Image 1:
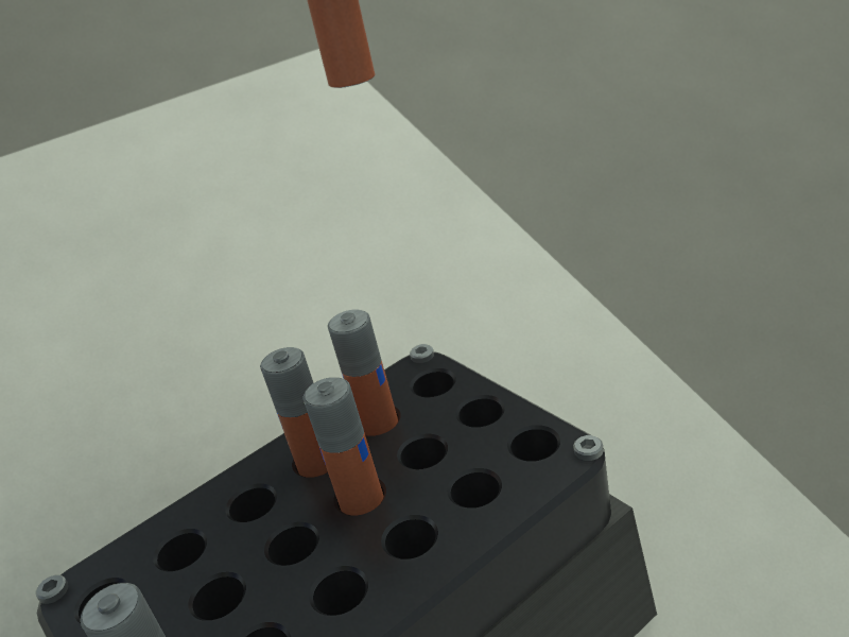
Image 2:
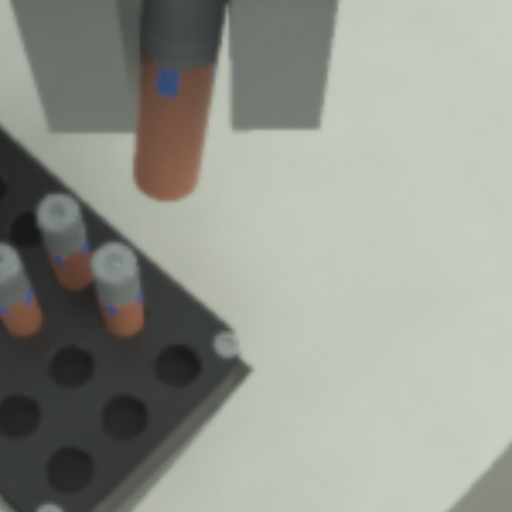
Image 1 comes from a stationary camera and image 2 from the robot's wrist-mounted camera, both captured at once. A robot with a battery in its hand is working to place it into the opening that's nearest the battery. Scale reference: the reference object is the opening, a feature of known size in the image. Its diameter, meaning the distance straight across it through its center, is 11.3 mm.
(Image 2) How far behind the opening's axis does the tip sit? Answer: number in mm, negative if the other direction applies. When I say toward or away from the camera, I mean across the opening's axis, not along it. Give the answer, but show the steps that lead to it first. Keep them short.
Image 2: tip at [166, 175], opening at [176, 363]
Image 1: tip at [352, 81], opening at [432, 382]
Let g be the gap along the axis, d the offset away from image 2's camera, and s the offset to the right in image 2
s ≈ -0.6 mm
In image 2 it looks 29.7 mm out along the axis: 0.33 g + 0.94 d = 29.7
In image 1 it looks 67.8 mm out along the axis: 0.8 g + 0.13 d + 0.58 s = 67.8
Solving: g = 84.9 mm, d = 1.8 mm
=> 1.8
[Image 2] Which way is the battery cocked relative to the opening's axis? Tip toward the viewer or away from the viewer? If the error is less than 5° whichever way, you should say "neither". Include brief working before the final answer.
Tip at [166, 175]
30 mm back along its center line: [179, 44]
If it were straight, that would be at [161, 46]
The difference has a component of 2.1 px away from the viewer
At about 5.68 px/mm, that's 2.1 / 5.68 = 0.4 mm
Its tail end leans asin(0.4 / 30) = 1° that way, so its tip points toward the viewer
=> neither
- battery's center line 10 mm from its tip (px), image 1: [341, 35]
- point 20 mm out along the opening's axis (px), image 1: [418, 321]
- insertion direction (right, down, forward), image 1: [0.19, 0.83, 0.52]
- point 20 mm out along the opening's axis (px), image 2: [175, 334]
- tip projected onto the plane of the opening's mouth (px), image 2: [174, 356]
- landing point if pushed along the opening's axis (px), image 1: [426, 384]
